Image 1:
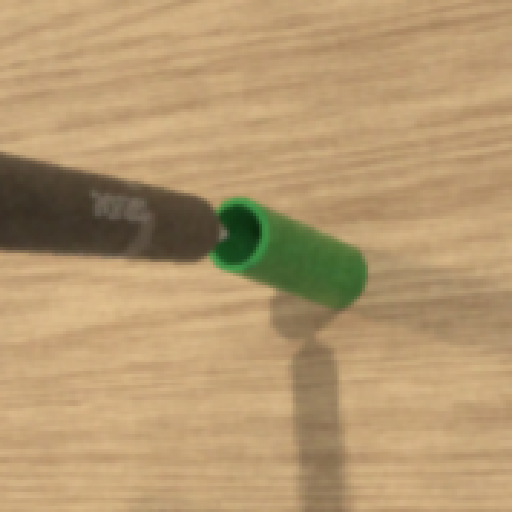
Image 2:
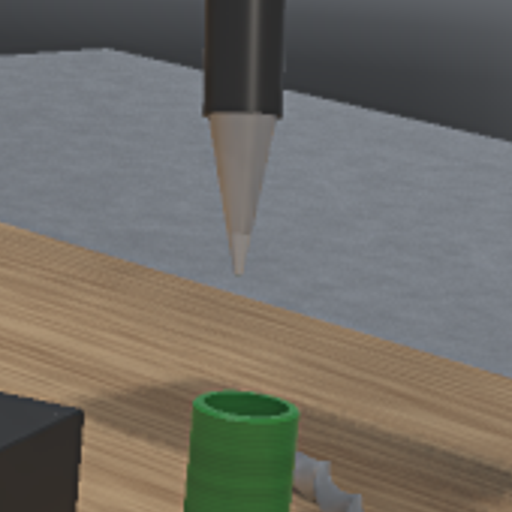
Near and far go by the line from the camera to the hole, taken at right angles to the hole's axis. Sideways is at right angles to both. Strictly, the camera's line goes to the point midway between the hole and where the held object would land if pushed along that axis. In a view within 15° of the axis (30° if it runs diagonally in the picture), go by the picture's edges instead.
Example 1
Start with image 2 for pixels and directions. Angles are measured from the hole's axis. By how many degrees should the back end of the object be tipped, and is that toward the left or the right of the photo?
3.6°, toward the right.
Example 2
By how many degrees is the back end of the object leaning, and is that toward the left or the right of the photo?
3.6°, toward the left.
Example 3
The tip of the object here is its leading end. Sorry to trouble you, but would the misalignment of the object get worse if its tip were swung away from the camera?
No
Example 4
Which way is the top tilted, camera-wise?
Away from the camera.
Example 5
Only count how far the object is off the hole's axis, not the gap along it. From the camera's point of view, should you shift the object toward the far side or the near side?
The near side
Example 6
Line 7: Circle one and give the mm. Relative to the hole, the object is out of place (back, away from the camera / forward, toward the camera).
Back, away from the camera, 6.7 mm
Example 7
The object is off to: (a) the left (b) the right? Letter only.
a
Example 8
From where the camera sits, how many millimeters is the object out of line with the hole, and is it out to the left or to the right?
2.5 mm, to the left
